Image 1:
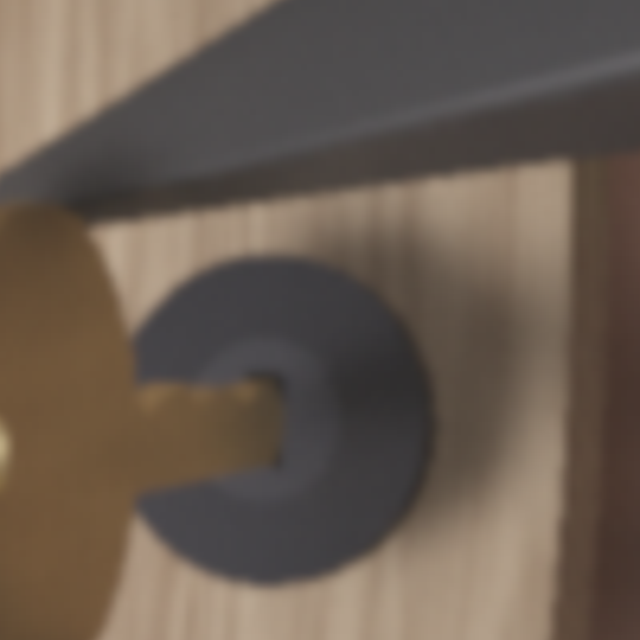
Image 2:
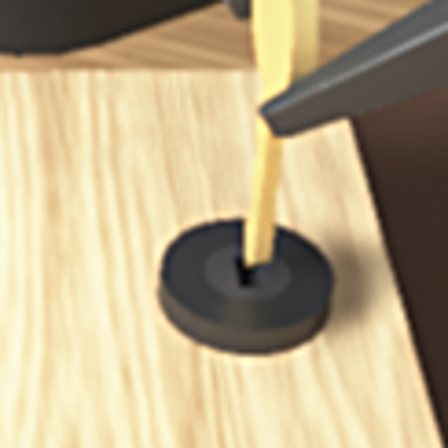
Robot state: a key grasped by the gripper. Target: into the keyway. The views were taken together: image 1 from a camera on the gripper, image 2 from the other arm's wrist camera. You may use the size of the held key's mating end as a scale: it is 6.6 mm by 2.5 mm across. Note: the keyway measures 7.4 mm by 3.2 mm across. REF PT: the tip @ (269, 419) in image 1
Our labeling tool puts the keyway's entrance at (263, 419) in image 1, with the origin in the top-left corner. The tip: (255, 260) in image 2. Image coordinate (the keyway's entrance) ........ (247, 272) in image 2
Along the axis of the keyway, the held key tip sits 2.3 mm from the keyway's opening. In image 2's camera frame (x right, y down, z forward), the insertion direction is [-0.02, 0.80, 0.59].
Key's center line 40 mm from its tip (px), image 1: (72, 443)
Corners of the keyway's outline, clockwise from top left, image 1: (246, 371), (285, 373), (280, 468), (241, 466)
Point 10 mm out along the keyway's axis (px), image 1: (228, 415)
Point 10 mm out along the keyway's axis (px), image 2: (253, 220)
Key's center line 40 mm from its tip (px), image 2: (279, 50)
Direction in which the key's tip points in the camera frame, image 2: [0.00, 0.76, 0.65]
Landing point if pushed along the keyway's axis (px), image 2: (254, 272)
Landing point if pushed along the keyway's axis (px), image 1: (277, 419)
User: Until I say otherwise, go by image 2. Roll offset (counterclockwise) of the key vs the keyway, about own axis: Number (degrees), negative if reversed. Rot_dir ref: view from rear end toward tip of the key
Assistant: +2
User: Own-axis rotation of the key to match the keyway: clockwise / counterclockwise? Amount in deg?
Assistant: Clockwise, 2°
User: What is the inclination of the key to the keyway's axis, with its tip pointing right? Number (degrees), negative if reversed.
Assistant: 0
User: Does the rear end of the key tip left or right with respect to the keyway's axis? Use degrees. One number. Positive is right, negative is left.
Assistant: 0
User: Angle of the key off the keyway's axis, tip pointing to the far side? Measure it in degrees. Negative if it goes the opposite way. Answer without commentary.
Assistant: +4
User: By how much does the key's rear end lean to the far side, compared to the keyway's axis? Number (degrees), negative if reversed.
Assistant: -4
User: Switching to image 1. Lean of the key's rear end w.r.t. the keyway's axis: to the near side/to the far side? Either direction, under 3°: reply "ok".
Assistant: ok
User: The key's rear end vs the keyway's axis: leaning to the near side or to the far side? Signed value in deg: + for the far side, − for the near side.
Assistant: +1
